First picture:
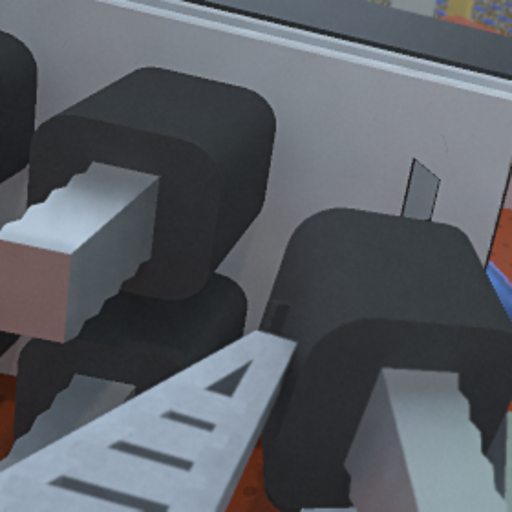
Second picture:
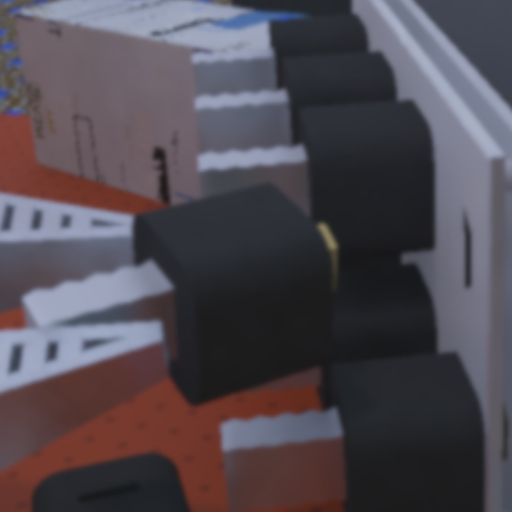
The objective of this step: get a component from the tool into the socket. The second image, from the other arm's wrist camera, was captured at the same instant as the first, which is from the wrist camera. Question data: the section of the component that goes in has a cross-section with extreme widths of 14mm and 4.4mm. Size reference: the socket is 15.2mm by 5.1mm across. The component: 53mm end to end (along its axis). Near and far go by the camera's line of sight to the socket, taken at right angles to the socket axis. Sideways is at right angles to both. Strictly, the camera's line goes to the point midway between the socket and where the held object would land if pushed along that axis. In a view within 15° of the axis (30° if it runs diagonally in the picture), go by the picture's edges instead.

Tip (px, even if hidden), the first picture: (361, 269)
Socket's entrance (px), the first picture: (419, 199)
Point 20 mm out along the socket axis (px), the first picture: (399, 255)
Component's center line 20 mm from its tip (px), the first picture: (384, 355)
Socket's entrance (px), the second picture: (468, 254)
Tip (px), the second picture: (330, 262)
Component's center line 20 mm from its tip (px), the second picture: (228, 291)
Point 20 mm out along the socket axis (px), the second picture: (356, 265)
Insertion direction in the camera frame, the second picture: [0.99, -0.09, 0.14]
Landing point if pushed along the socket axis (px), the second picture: (461, 249)
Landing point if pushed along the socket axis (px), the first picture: (391, 200)
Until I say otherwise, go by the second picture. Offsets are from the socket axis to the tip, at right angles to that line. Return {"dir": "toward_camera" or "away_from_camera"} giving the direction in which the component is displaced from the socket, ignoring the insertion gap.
{"dir": "away_from_camera"}
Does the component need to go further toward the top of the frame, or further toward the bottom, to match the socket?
Further toward the bottom
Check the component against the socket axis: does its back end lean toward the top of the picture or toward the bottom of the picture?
Down
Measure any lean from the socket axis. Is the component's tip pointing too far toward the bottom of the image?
No
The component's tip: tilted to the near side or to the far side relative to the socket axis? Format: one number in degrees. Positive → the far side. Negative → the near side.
+20
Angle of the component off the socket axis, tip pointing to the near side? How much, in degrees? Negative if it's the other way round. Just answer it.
-20
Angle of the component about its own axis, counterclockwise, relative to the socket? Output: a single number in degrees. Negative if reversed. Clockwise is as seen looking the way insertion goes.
-8
